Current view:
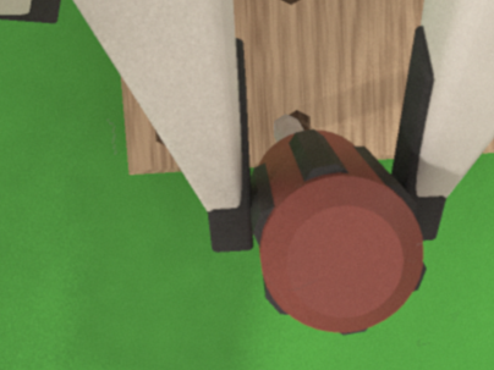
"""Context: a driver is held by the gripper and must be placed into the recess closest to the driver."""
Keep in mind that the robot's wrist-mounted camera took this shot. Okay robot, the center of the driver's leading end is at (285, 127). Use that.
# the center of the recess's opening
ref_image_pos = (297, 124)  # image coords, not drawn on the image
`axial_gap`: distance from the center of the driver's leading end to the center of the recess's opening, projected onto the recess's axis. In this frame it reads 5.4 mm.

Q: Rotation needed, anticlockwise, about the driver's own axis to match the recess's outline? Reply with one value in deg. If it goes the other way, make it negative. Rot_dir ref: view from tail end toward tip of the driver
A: 0

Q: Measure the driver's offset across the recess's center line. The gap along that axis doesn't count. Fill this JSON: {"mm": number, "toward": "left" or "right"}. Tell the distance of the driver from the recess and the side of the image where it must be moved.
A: {"mm": 3.2, "toward": "right"}

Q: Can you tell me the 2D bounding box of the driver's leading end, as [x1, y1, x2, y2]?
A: [275, 116, 296, 138]

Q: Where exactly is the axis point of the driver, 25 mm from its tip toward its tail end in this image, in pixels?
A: (292, 142)

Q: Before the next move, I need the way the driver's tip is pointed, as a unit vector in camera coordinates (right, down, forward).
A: [0.04, -0.21, 0.98]

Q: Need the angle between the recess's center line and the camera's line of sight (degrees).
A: 9 degrees

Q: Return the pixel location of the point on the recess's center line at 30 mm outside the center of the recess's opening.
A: (307, 142)

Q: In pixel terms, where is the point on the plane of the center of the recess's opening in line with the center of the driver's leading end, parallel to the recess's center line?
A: (284, 124)
